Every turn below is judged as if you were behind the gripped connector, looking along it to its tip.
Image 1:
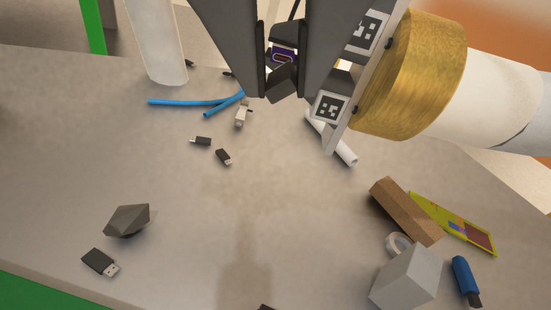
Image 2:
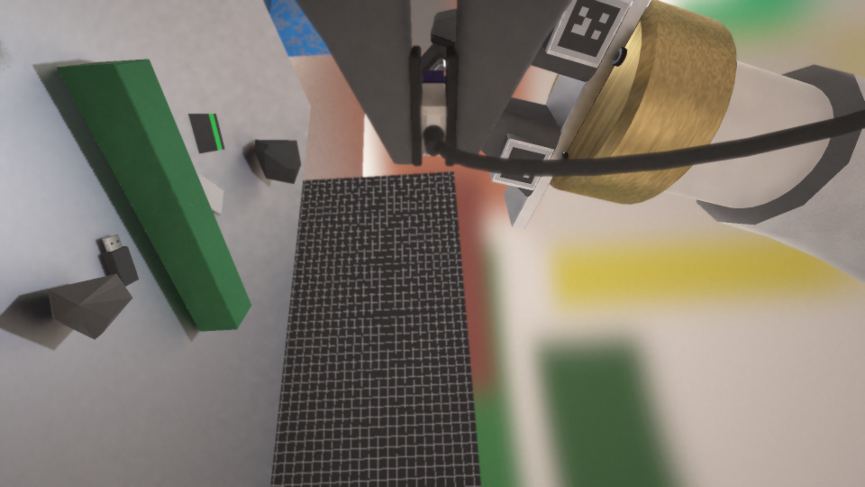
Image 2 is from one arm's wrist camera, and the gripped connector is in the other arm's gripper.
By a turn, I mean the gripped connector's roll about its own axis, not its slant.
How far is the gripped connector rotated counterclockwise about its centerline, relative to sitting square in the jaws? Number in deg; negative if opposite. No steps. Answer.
31
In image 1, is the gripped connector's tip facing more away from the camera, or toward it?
away
